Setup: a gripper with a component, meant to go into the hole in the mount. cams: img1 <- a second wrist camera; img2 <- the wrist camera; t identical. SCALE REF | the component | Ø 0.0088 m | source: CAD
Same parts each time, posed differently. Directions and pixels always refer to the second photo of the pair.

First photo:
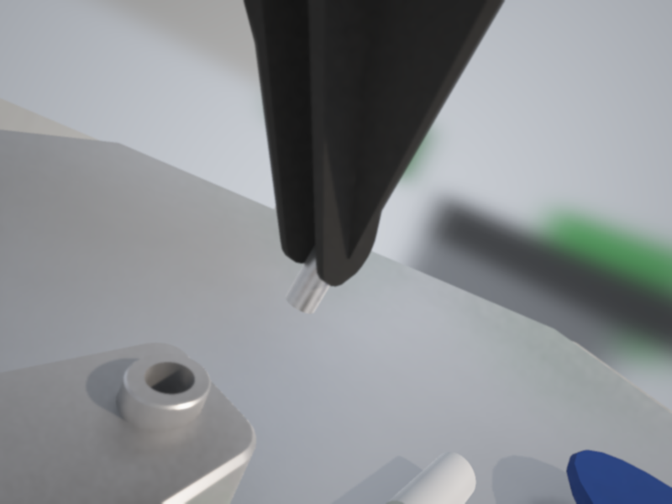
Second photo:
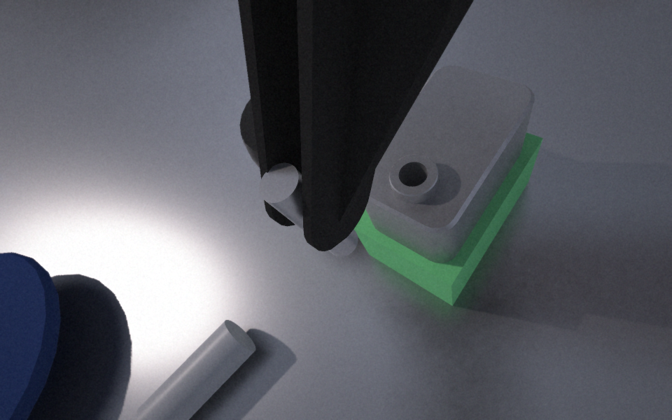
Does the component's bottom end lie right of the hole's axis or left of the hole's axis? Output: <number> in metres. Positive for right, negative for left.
-0.026
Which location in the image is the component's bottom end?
(342, 241)
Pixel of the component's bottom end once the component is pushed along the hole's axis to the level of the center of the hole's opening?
(354, 256)

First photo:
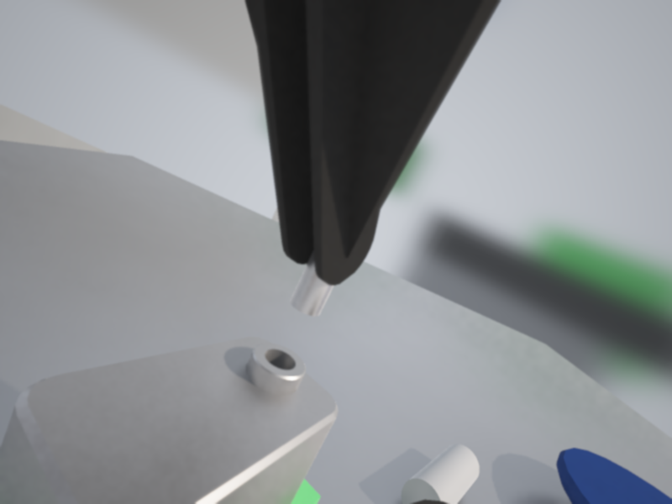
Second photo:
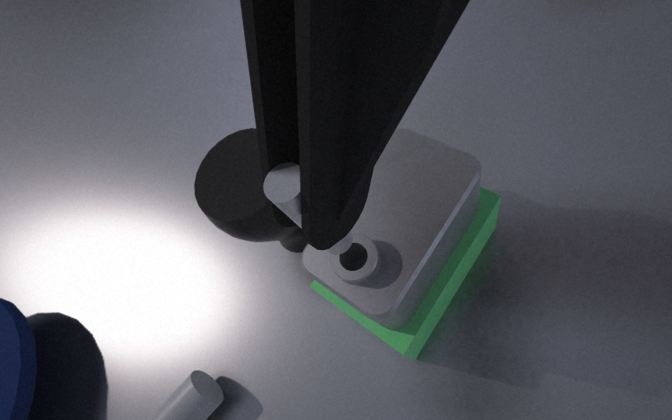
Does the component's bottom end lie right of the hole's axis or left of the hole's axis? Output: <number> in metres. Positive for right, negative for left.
0.000
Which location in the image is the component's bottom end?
(337, 239)
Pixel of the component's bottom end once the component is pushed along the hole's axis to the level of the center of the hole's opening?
(353, 256)

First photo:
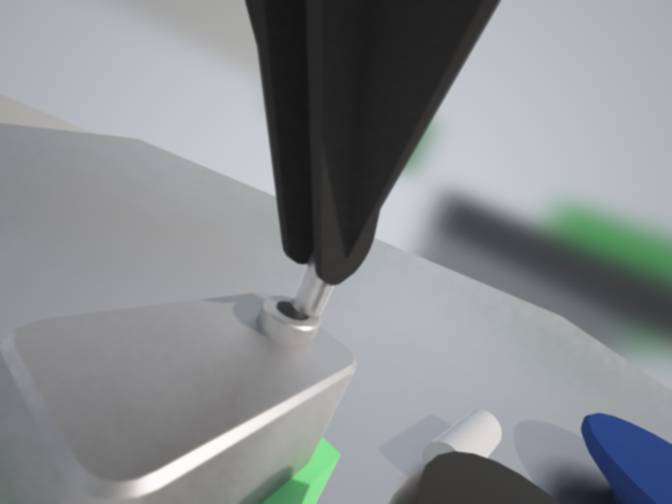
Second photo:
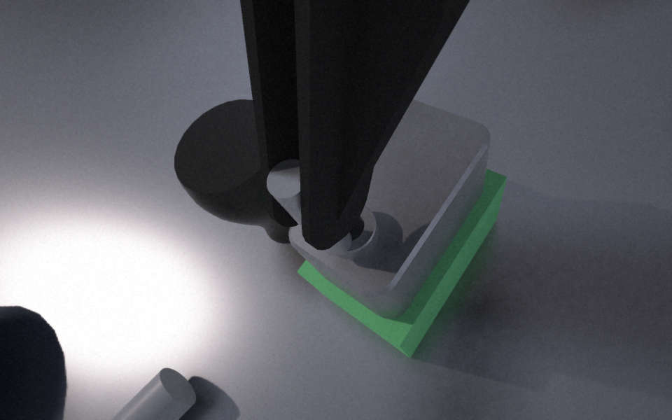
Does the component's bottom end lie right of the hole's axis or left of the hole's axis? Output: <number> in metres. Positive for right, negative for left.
-0.003
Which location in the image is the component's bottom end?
(336, 241)
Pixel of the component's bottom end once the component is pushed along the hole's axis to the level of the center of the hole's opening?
(336, 241)

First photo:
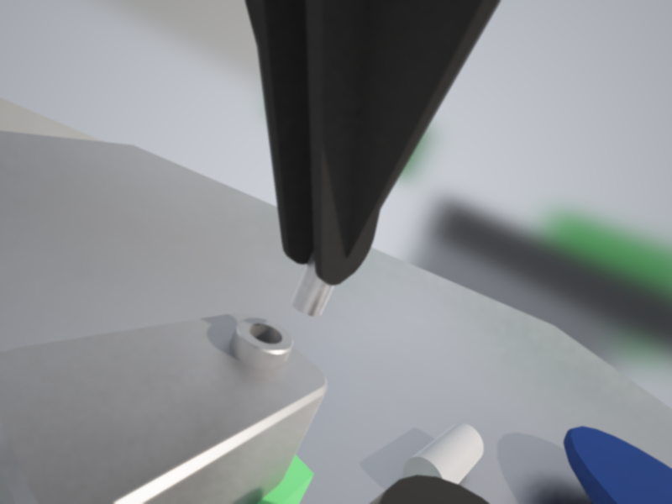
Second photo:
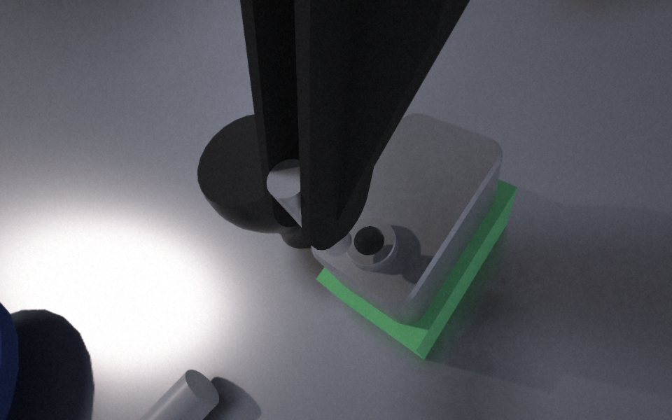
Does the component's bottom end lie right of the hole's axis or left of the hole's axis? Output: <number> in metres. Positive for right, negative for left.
-0.007
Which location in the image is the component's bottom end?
(336, 241)
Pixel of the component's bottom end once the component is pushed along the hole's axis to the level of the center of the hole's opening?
(345, 252)
